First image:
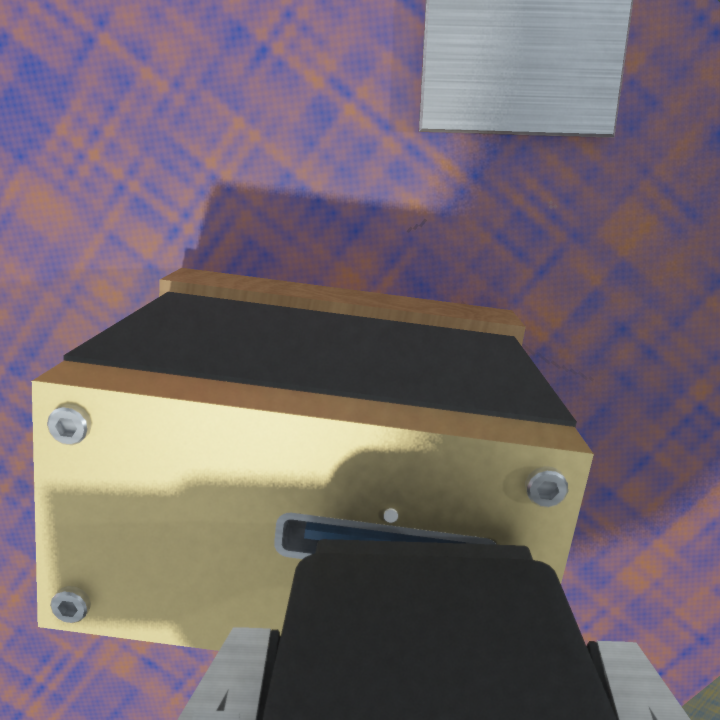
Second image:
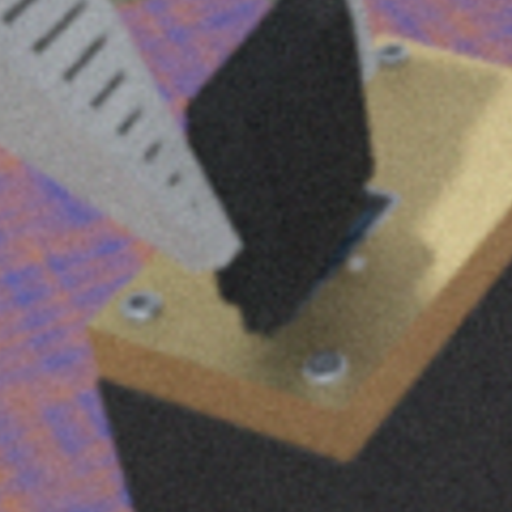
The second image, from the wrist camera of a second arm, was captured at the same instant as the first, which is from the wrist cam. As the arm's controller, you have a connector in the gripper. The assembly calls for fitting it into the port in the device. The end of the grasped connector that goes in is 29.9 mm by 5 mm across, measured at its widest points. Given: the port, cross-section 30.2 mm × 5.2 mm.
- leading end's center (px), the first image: (422, 556)
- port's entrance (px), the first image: (385, 547)
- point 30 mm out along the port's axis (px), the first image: (385, 712)
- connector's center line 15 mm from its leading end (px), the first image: (428, 628)
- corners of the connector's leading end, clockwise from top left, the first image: (317, 537), (529, 544), (526, 575), (317, 568)
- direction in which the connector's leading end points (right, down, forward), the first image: [0.04, -0.29, 0.96]
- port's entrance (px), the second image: (325, 254)
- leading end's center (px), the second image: (306, 267)
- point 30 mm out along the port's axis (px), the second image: (296, 82)
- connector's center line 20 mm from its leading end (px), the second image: (286, 153)
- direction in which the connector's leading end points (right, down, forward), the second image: [0.01, 0.76, 0.65]
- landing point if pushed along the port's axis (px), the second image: (308, 277)
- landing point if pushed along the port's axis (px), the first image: (421, 548)
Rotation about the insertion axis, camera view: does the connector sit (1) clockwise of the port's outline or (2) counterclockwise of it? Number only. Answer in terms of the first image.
2
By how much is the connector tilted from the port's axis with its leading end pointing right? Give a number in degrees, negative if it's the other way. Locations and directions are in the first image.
0
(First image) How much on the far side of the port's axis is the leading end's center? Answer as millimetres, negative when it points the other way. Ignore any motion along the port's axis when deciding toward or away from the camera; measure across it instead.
0.4
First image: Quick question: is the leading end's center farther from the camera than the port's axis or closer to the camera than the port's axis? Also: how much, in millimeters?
0.4 mm farther
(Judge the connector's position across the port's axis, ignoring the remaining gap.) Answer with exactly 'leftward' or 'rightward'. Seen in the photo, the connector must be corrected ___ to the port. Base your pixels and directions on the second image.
rightward
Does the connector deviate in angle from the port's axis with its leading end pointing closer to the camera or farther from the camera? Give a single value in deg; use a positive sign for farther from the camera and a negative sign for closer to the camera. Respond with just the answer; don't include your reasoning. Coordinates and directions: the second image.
0
